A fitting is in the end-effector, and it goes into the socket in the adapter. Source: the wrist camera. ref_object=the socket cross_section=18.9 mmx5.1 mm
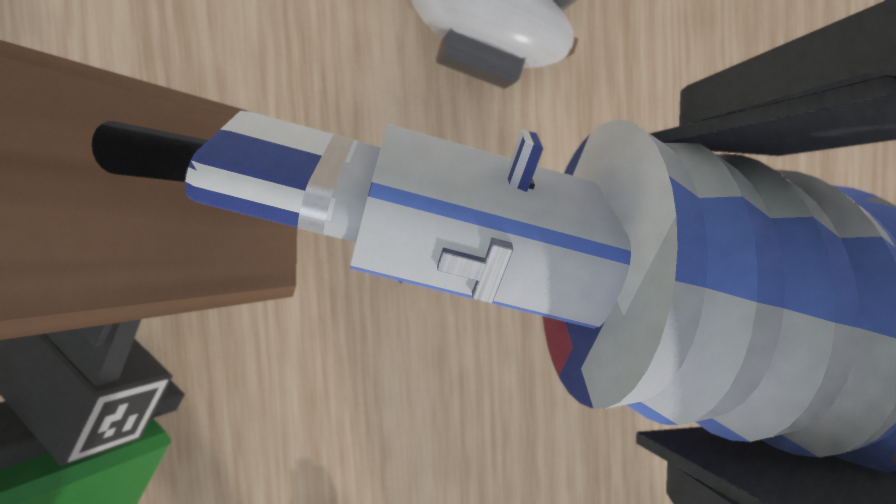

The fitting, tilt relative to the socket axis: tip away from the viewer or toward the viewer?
toward
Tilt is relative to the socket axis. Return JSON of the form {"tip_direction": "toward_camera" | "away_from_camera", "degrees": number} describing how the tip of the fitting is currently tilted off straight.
{"tip_direction": "toward_camera", "degrees": 28}
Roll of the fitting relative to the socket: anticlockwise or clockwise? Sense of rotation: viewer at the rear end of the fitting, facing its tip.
anticlockwise
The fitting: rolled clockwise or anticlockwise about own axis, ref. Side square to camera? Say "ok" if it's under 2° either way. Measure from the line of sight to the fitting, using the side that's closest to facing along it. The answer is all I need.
anticlockwise
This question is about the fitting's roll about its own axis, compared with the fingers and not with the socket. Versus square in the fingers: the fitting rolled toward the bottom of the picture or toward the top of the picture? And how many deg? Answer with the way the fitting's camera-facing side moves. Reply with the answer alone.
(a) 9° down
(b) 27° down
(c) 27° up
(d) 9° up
b
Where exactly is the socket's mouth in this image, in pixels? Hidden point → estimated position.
(172, 156)
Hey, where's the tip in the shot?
(217, 150)
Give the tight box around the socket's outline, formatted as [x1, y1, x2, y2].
[92, 122, 233, 185]
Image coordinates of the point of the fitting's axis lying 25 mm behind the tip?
(451, 212)
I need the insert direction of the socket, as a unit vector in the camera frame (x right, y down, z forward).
[-0.92, -0.03, 0.38]
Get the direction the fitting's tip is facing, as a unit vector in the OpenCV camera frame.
[-0.96, -0.25, -0.13]
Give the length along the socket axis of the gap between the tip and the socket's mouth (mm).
6.3
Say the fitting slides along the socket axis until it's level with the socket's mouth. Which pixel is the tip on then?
(171, 152)
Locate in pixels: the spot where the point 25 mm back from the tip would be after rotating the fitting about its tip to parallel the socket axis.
(442, 142)
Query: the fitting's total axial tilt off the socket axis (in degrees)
32
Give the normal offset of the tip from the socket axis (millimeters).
0.5
